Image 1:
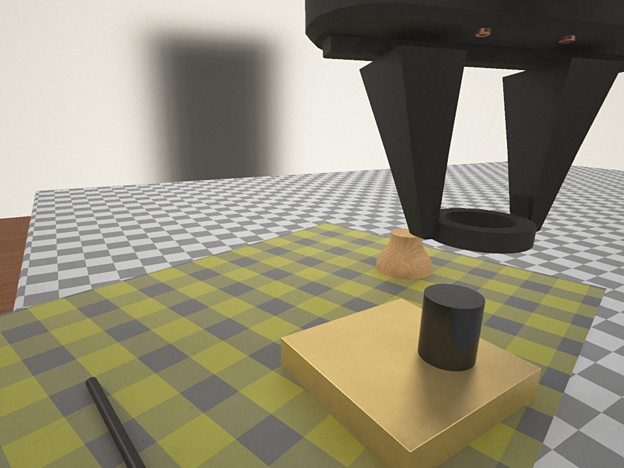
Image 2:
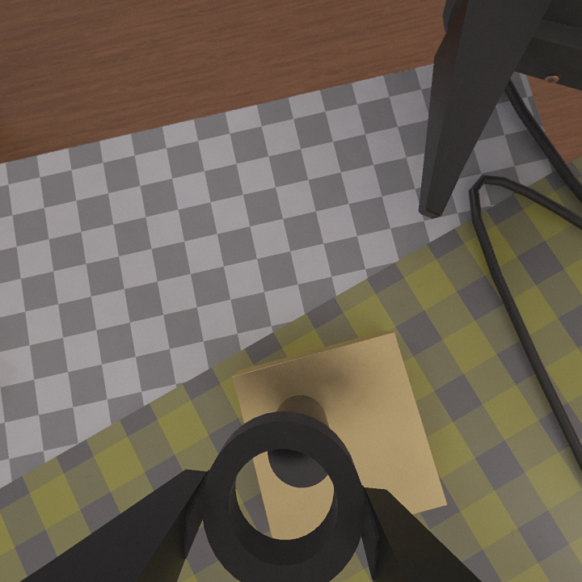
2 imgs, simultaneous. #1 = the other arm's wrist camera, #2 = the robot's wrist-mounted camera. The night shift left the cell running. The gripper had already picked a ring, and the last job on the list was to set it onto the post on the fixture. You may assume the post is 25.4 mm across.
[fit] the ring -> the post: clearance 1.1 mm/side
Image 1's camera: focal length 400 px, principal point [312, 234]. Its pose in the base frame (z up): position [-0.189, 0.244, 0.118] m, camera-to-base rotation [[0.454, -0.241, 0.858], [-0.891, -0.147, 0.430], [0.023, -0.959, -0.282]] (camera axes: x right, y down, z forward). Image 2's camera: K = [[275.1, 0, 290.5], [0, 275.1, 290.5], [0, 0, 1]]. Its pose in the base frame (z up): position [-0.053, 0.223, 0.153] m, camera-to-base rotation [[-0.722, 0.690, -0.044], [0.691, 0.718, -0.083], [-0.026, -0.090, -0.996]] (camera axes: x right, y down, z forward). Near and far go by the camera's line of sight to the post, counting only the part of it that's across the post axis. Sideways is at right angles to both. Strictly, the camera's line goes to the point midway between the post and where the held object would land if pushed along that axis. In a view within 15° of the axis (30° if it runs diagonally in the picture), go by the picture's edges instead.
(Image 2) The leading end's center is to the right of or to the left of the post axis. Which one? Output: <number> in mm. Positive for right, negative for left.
-5
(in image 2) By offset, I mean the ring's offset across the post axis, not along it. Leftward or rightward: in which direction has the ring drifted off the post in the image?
Leftward
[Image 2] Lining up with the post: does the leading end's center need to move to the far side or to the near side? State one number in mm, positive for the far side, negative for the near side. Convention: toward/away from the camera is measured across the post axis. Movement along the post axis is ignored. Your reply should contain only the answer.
3
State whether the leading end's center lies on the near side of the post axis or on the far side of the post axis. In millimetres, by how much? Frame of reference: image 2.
near side, 3 mm
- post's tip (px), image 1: [454, 295]
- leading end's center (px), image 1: [477, 237]
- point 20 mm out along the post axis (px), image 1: [459, 252]
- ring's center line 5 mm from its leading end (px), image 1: [479, 225]
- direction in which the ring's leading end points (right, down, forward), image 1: [-0.02, 0.96, 0.28]
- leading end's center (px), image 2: [284, 486]
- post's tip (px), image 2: [301, 452]
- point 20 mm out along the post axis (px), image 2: [302, 484]
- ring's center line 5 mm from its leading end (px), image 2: [283, 498]
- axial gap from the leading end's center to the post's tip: 27 mm
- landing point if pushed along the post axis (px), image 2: [288, 442]
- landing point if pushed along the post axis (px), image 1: [468, 297]
